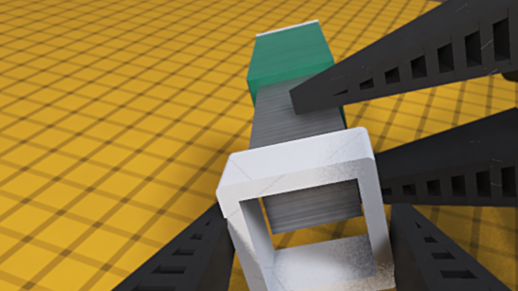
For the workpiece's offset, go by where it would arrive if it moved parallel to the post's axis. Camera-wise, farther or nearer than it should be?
Farther
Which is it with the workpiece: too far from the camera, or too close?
Too far from the camera, 3.5 mm.
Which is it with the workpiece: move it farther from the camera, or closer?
Move it closer to the camera, 3.5 mm.
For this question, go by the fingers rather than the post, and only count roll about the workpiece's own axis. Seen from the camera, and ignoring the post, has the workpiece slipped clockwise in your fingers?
No
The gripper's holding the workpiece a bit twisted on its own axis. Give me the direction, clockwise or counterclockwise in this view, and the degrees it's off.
Counterclockwise, 13°
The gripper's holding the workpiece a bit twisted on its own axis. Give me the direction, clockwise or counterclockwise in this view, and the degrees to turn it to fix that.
Clockwise, 13°
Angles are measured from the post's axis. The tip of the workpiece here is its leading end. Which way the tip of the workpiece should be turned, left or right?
It should be turned to the left.
